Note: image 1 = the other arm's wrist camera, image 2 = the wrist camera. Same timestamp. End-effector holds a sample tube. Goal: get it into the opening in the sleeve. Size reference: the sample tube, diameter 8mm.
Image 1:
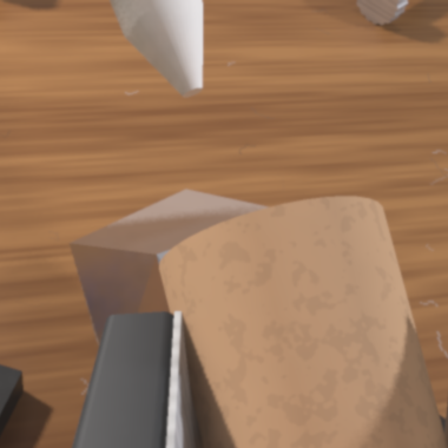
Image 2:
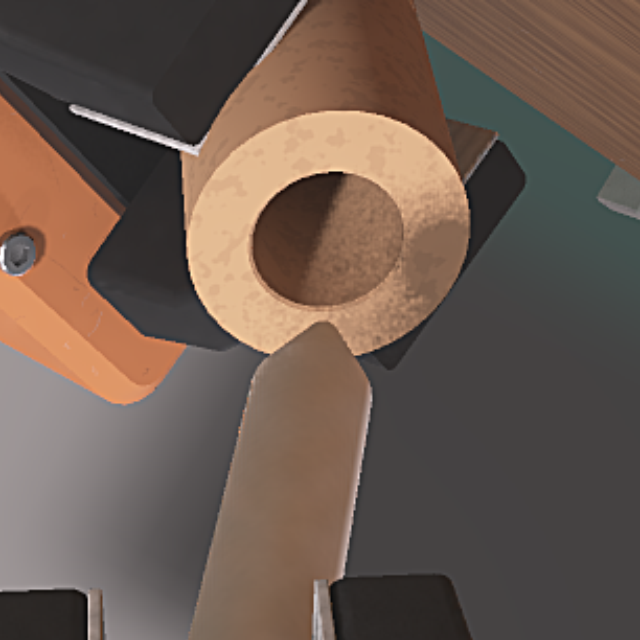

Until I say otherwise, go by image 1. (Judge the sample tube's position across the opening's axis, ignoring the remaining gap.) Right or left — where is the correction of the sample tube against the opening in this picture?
Right

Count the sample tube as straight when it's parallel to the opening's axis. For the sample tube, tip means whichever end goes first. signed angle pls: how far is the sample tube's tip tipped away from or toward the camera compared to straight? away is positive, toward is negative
+9°

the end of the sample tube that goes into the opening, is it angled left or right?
right
